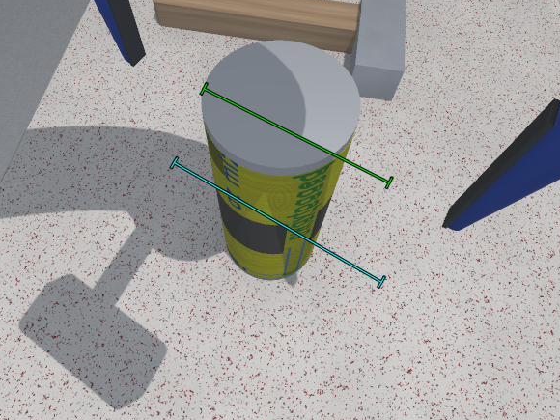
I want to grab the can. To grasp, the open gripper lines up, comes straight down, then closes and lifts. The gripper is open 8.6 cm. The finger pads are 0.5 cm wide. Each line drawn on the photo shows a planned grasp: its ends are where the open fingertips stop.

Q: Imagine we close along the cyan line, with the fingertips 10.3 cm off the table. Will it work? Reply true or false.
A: false
